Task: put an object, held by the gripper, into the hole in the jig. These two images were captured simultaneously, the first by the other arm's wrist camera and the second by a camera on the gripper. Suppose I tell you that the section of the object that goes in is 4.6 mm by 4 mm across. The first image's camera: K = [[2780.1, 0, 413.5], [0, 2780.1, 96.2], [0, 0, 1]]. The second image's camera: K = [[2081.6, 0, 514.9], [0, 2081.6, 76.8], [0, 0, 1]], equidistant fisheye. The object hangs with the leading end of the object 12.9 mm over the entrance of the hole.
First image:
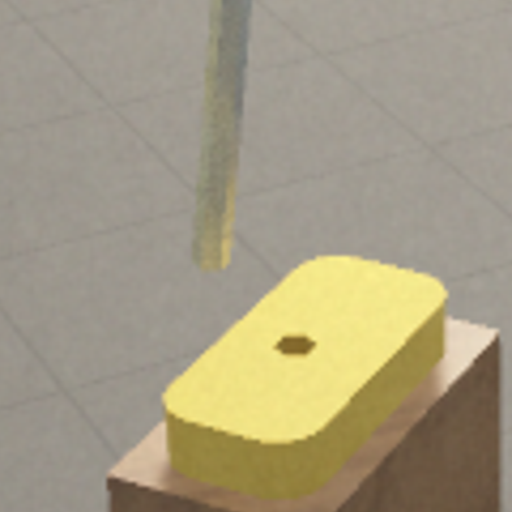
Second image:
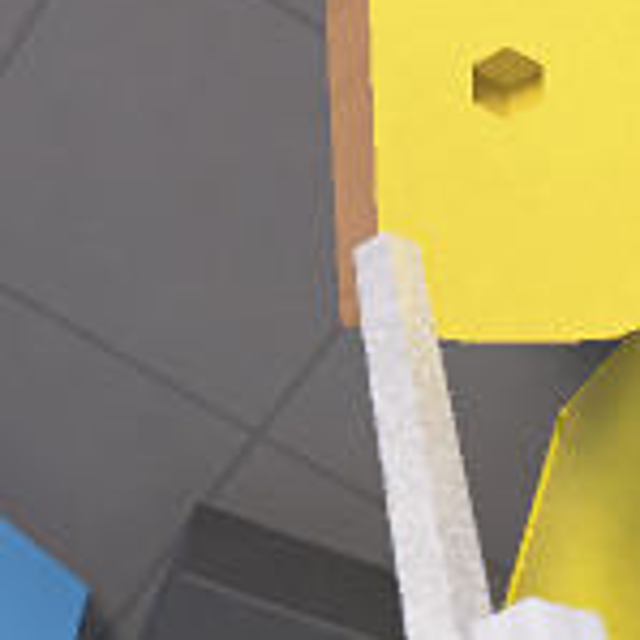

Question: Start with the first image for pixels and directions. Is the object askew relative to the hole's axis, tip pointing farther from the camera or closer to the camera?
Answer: Farther

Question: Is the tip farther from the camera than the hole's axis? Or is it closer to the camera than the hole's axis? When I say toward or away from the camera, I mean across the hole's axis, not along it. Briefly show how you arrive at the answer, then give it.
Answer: The first image: tip at [210, 263], hole at [295, 345]
The second image: tip at [386, 260], hole at [507, 83]
Let g be the gap along the axis, d the offset away from the first image's camera, and s the offset to the right in the first image
s ≈ -9.6 mm
In the first image it looks 10.2 mm out along the axis: 0.85 g + 0.52 d + 0.01 s = 10.2
In the second image it looks 11.0 mm out along the axis: 0.41 g - 0.77 d - 0.49 s = 11.0
Solving: g = 12.9 mm, d = -1.3 mm
=> Closer
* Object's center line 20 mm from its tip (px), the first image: [222, 119]
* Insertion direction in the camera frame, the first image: [0.02, 0.89, 0.45]
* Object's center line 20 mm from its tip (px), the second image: [417, 440]
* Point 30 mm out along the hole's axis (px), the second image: [505, 313]
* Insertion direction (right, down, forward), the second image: [0.00, -0.41, 0.91]
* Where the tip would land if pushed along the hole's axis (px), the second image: [397, 167]
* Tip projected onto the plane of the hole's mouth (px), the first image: [216, 355]
